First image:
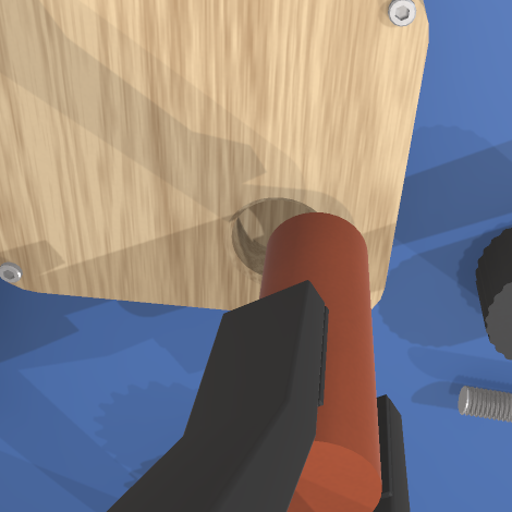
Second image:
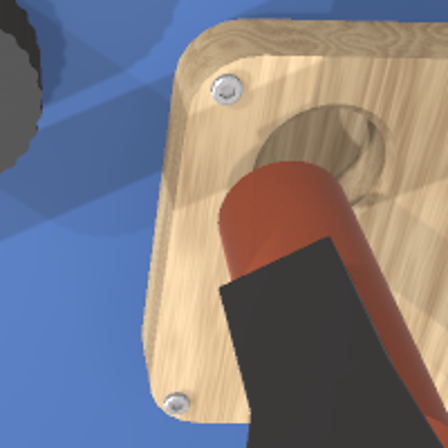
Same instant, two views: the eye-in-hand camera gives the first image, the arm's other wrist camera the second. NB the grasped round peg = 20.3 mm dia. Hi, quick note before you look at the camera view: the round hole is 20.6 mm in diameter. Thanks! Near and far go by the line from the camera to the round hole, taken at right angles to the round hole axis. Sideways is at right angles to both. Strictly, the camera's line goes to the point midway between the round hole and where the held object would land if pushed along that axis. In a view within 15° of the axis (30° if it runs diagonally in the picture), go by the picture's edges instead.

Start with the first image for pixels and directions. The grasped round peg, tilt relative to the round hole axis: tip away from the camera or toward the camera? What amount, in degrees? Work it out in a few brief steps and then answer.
If it were straight, the grasped round peg would be seen about 36° from end-on
It's seen about 35° from end-on
Its back end leans 36 - 35 = 1° toward the camera, so its tip points away from the camera
Answer: away, 1°

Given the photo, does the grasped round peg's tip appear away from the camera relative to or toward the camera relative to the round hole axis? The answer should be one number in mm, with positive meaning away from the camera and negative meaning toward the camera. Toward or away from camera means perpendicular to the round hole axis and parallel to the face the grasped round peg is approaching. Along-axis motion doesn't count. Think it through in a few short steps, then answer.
The first image: tip at [316, 255], round hole at [279, 244]
The second image: tip at [281, 216], round hole at [324, 169]
Let g be the gap along the axis, d the offset away from the first image's camera, and s the offset to the right in the first image
s ≈ 8.0 mm
In the first image it looks 0.9 mm out along the axis: 0.58 g + 0.81 d - 0.04 s = 0.9
In the second image it looks 3.6 mm out along the axis: 0.54 g - 0.68 d - 0.5 s = 3.6
Solving: g = 8.4 mm, d = -4.5 mm
Answer: -4.5

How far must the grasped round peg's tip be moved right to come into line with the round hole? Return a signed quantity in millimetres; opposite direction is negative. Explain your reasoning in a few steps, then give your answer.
Tip at [316, 255], round hole at [279, 244]
Gap along the axis ≈ 8.4 mm
Pushed straight in, it lands at [318, 232]
Its miss has a component of 37.9 px right
Scale that way ≈ 4.76 px/mm
Offset = 37.9 / 4.76 = 8.0 mm
Answer: -8.0

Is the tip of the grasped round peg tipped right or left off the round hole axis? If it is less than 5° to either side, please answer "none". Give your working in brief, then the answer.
Tip at [316, 255]
50 mm back along its center line: [308, 455]
If it were straight, that would be at [299, 459]
The difference has a component of 8.7 px right
At about 6.98 px/mm, that's 8.7 / 6.98 = 1.2 mm
Its back end leans asin(1.2 / 50) = 1° that way, so its tip points left
Answer: none
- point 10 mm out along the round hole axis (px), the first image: [274, 273]
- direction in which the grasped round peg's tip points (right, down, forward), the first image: [-0.01, -0.58, 0.82]
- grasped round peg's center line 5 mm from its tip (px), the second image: [288, 233]
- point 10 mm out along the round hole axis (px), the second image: [340, 200]
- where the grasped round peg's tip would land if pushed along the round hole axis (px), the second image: [271, 190]
